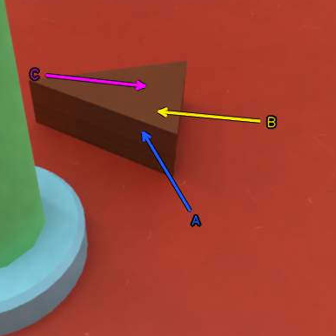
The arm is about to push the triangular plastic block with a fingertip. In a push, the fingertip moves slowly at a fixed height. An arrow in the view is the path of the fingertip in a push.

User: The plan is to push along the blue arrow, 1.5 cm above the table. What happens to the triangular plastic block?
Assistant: It slides, and turns counterclockwise by about 10° (seen from above).
